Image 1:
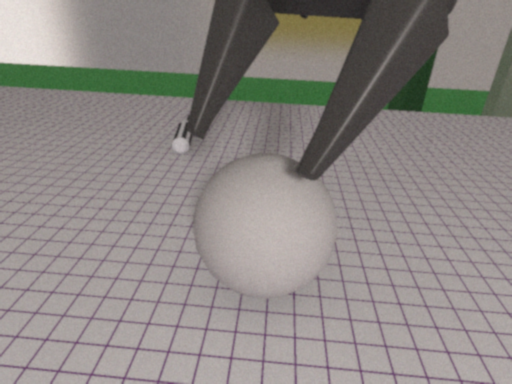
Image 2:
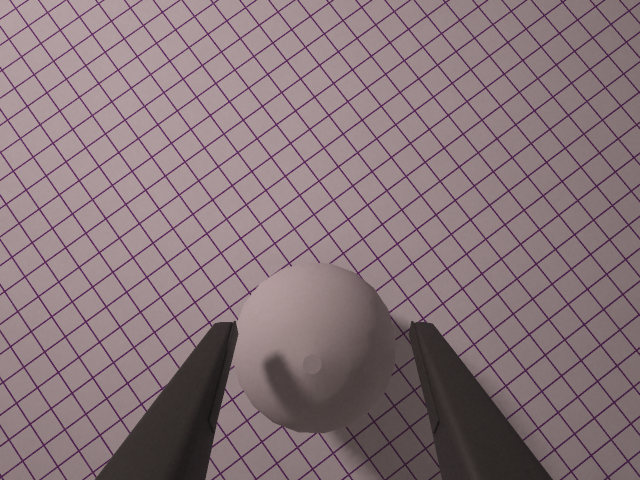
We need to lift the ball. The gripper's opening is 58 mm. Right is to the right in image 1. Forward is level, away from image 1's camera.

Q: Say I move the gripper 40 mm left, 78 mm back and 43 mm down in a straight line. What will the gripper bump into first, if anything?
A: Nothing
